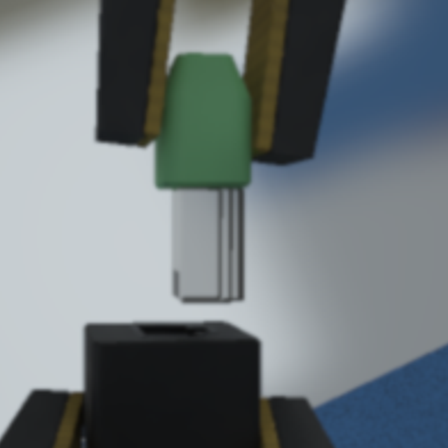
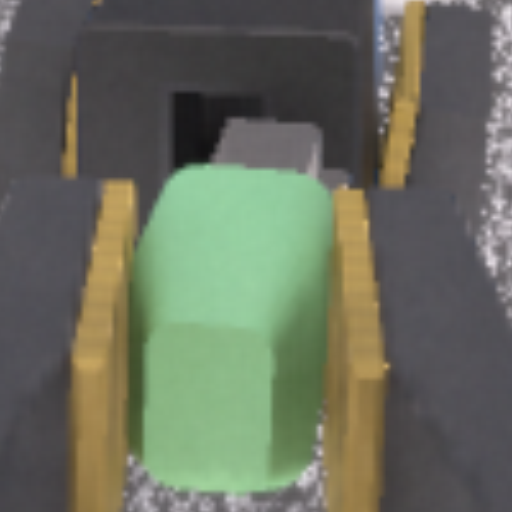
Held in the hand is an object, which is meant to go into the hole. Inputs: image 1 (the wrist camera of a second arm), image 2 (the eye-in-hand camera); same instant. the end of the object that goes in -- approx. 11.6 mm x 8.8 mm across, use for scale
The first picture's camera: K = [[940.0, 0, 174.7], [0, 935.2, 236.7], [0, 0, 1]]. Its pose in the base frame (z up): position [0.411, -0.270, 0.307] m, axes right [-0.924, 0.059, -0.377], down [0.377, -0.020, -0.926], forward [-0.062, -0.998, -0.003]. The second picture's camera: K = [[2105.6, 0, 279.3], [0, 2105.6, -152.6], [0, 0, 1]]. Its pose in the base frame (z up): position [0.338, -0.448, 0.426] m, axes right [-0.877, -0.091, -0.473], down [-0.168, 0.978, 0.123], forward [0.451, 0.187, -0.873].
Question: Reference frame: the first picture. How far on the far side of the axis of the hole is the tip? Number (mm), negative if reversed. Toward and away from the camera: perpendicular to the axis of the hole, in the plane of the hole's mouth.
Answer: 0
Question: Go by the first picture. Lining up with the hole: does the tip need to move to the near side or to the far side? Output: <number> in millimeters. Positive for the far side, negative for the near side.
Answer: 0
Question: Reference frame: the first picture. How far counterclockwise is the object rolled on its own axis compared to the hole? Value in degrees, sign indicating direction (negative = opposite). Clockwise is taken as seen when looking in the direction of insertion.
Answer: -2
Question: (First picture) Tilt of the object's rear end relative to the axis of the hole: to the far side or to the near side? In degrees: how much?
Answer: 0°
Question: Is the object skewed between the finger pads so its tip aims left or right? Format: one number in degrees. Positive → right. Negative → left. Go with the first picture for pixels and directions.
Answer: +7
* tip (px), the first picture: (200, 300)
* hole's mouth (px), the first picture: (166, 330)
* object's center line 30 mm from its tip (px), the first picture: (201, 76)
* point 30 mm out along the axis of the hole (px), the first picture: (166, 106)
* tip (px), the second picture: (272, 196)
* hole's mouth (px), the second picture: (217, 169)
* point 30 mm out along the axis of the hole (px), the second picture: (147, 350)
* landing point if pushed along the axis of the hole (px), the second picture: (279, 175)
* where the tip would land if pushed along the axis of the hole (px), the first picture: (200, 330)
